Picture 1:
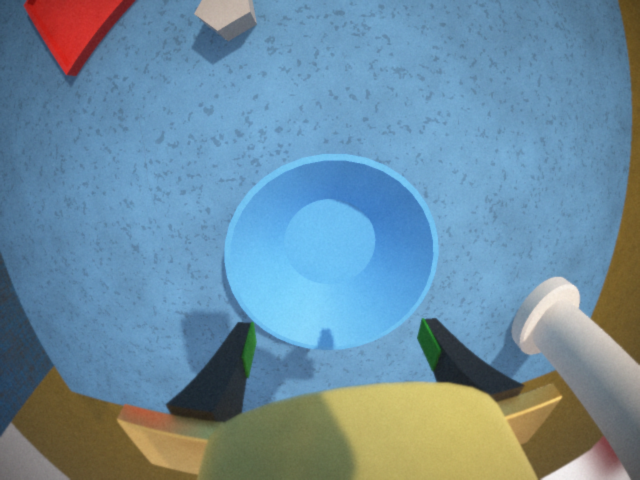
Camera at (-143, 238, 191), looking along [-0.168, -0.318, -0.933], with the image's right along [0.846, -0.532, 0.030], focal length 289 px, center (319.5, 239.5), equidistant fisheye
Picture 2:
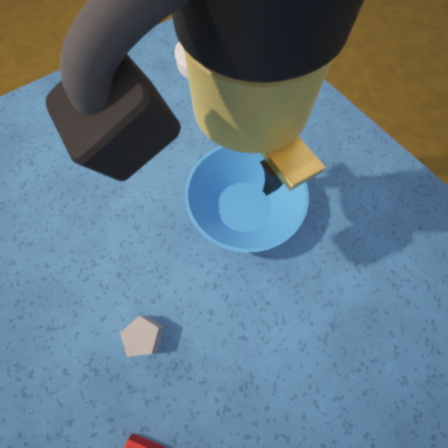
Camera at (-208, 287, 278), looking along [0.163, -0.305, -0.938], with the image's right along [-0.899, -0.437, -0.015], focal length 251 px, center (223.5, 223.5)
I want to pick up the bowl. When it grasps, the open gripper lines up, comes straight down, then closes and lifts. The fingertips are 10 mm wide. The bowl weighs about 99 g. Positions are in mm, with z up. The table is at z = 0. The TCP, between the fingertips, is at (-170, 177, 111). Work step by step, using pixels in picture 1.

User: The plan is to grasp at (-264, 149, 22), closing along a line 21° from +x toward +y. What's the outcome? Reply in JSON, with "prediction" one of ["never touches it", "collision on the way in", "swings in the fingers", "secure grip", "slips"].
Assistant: Open fingertips: (224, 353) and (260, 307)
Their height above the table: 22 mm
Way in: a finger hits the bowl at (252, 318).
Answer: {"prediction": "collision on the way in"}
